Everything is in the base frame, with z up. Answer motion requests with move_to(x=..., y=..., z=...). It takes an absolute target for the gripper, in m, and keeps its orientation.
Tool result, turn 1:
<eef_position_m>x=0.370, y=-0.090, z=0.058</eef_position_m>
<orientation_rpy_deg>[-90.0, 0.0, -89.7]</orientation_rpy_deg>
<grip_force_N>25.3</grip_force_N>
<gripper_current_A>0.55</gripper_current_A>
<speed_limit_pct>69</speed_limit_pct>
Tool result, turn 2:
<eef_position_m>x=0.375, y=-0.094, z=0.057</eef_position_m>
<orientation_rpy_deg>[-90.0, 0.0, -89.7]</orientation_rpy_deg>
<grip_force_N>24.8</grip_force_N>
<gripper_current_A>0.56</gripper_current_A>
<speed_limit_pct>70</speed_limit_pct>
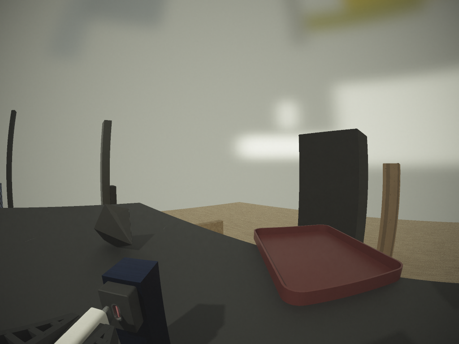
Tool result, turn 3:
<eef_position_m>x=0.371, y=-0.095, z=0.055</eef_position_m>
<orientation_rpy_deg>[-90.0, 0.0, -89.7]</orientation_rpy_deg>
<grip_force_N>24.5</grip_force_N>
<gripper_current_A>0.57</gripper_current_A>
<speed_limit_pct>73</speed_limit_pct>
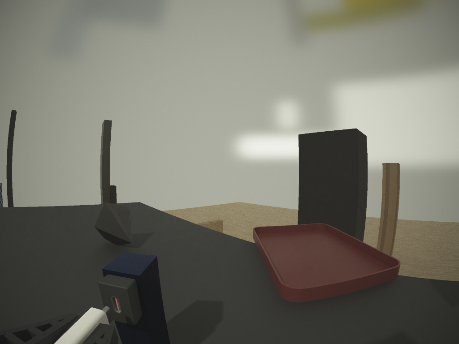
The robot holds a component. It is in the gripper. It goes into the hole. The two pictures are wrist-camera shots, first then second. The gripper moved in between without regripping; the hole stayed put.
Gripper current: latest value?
0.57 A
